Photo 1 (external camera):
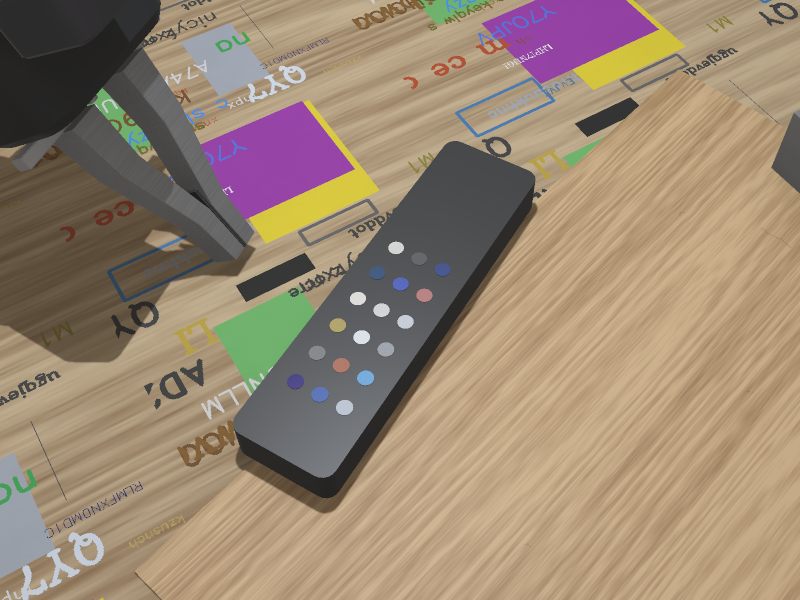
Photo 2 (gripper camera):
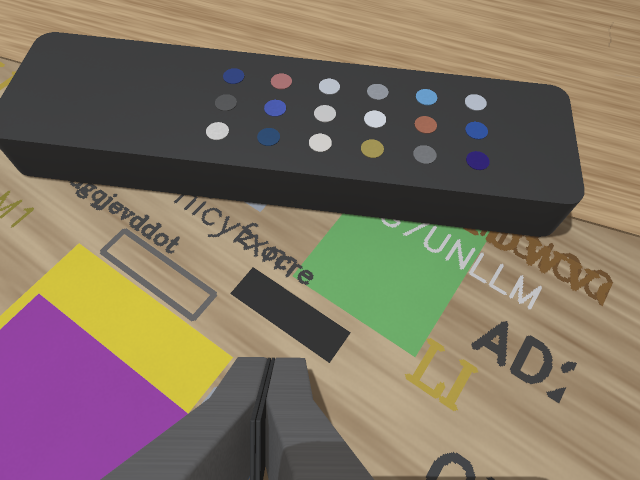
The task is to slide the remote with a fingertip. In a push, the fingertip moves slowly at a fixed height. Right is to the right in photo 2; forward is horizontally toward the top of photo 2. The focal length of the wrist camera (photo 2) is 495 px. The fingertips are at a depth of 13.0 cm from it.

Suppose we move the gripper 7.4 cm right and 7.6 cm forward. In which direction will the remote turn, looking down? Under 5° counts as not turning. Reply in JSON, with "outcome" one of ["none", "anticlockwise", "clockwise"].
{"outcome": "anticlockwise"}
